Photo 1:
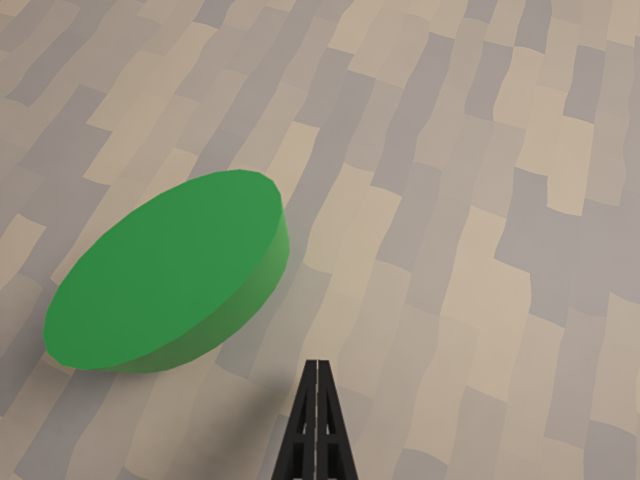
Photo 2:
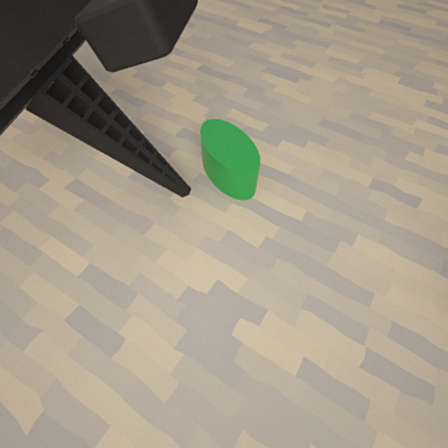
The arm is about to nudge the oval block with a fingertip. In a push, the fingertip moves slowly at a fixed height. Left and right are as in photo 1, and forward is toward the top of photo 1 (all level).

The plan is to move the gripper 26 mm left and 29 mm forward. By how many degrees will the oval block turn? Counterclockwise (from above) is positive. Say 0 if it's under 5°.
19

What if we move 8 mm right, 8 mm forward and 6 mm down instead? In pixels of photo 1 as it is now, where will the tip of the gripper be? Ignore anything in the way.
(343, 346)
